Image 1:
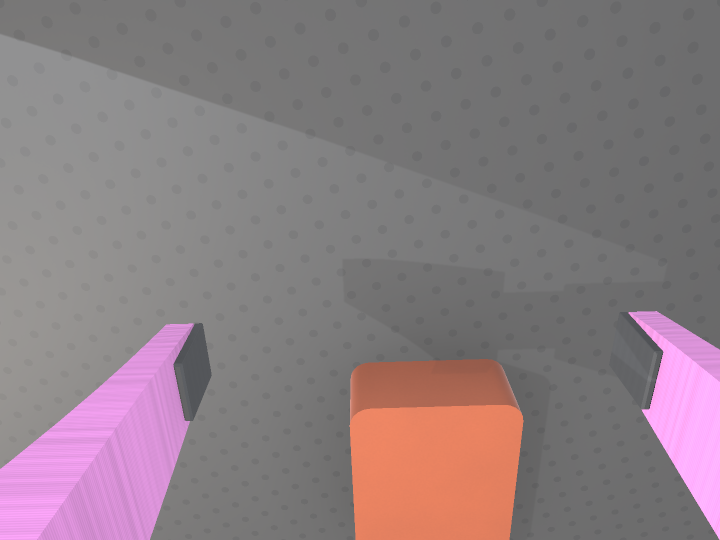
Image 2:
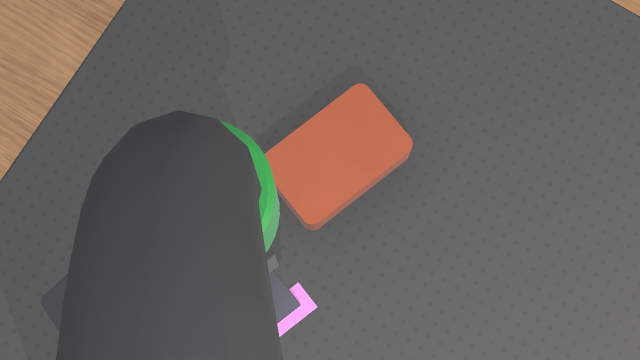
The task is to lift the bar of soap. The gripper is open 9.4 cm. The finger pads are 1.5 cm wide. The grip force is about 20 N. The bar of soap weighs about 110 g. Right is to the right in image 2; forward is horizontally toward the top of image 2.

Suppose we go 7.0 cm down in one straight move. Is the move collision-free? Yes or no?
No
